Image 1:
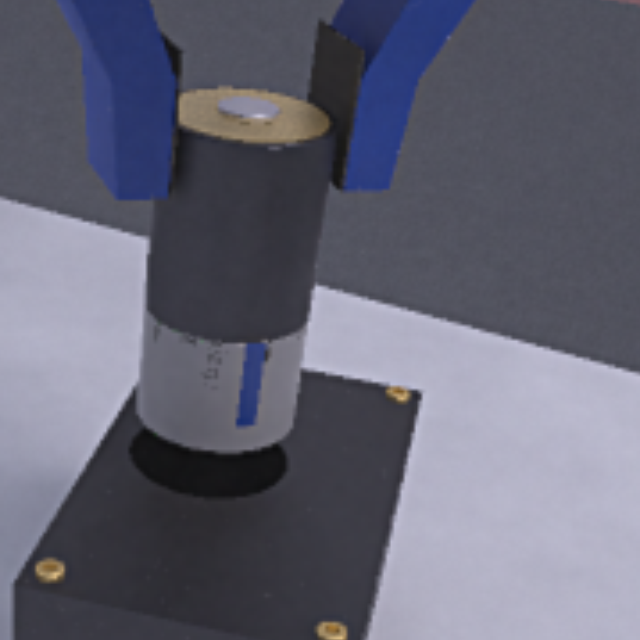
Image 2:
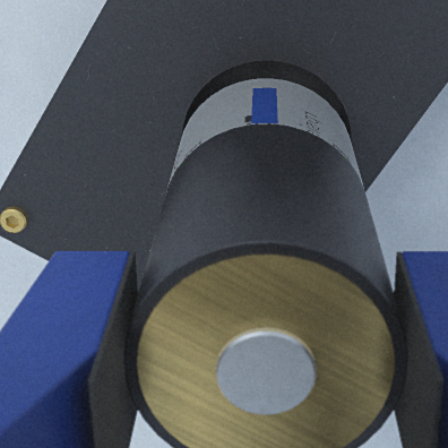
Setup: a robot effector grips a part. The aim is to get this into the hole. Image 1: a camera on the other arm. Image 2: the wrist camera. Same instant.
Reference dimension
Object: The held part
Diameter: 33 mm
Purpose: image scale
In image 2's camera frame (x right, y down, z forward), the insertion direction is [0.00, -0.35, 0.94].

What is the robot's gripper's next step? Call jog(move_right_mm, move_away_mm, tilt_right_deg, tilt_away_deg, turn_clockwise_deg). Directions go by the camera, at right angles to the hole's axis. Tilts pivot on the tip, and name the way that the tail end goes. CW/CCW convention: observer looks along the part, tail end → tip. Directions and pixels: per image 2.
jog(0.2, 0.3, 0, 0, 0)
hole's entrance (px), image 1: x=208, y=455
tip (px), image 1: x=215, y=412
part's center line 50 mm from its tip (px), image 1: x=241, y=174
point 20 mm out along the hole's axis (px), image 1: x=218, y=370
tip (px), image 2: x=265, y=161
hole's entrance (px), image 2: x=266, y=142
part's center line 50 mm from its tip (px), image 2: x=265, y=313
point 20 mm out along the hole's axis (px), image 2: x=266, y=183
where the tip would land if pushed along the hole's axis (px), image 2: x=265, y=140
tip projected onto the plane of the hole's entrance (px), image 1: x=210, y=455
